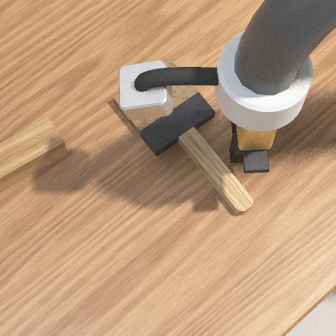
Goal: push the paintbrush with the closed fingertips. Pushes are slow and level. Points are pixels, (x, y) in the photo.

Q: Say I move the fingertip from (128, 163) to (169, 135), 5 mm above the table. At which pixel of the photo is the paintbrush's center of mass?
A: (179, 126)

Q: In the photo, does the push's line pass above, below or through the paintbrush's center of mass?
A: Through it

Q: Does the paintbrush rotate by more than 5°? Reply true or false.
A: false
